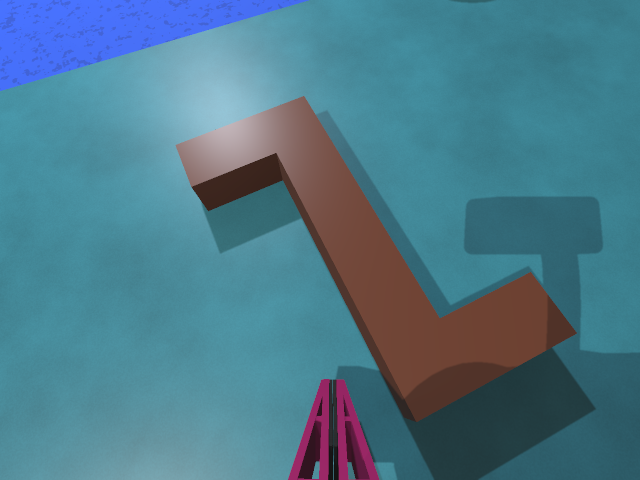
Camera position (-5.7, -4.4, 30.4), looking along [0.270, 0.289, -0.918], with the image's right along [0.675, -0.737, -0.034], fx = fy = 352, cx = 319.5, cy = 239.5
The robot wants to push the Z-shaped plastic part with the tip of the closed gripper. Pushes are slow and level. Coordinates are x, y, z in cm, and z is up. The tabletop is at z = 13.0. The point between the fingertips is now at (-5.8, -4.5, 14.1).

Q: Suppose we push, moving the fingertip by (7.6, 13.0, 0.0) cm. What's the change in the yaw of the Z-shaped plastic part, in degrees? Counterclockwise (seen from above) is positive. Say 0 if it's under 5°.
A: -9

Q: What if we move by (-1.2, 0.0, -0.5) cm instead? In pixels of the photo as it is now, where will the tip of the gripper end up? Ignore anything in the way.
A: (314, 417)

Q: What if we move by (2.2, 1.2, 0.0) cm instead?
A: (345, 335)
